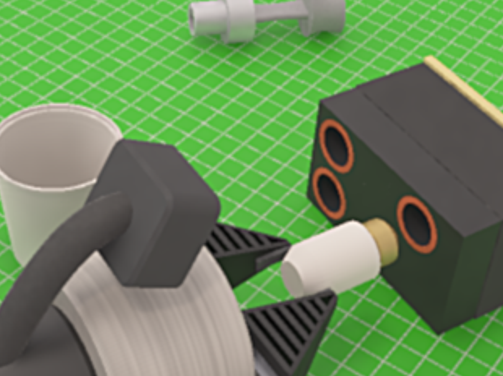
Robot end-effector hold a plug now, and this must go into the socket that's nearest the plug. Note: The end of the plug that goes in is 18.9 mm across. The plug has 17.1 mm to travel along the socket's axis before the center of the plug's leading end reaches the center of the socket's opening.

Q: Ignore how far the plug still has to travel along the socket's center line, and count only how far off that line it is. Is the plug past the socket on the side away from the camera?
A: No

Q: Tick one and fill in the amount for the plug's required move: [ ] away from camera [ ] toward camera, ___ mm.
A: Away from camera, 2.8 mm

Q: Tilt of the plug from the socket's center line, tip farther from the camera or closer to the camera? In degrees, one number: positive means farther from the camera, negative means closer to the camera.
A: 0

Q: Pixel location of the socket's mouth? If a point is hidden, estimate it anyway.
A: (416, 224)

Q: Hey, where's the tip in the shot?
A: (388, 238)

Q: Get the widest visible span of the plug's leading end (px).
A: 32

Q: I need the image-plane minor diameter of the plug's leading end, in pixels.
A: 17

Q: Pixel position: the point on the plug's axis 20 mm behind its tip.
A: (349, 255)

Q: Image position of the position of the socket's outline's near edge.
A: (428, 219)

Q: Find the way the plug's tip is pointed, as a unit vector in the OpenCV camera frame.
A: [0.84, -0.30, 0.45]

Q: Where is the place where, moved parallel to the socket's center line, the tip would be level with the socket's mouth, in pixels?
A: (420, 224)
